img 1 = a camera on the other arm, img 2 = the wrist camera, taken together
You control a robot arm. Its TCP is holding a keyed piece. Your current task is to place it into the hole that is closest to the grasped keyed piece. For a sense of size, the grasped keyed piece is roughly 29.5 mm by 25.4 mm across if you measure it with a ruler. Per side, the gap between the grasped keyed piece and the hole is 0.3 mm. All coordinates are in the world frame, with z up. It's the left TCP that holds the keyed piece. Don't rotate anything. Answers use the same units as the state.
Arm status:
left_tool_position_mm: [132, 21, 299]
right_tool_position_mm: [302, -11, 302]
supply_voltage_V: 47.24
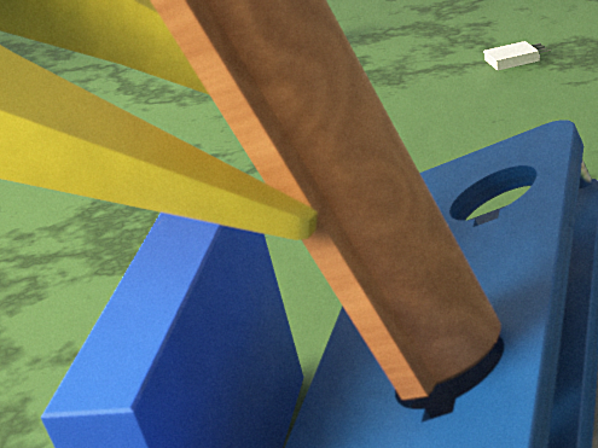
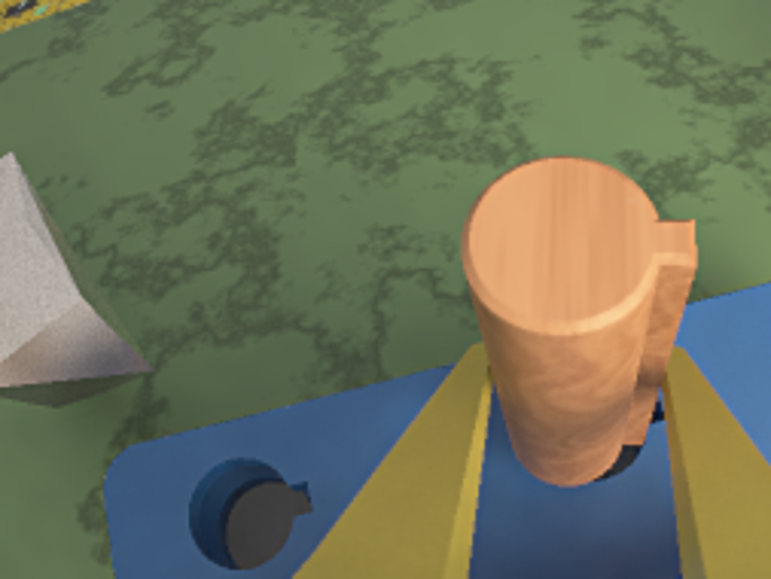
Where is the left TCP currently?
[132, 21, 299]
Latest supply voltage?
47.24 V
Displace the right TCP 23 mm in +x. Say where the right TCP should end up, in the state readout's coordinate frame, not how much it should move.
[325, -11, 302]
